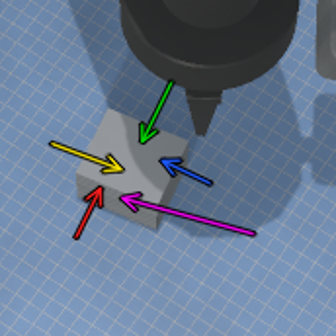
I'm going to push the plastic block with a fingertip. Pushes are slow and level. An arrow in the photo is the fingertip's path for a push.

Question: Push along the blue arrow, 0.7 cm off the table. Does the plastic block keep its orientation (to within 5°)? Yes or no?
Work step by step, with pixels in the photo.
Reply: The push goes from (210, 183) to (162, 160).
In the photo, it goes mostly left.
The center of mass is at (132, 169). Projected to the push's height, it's at (132, 176).
The push's line passes above the center of mass.
Pushing left, above the center of mass, turns it counterclockwise.
Answer: No
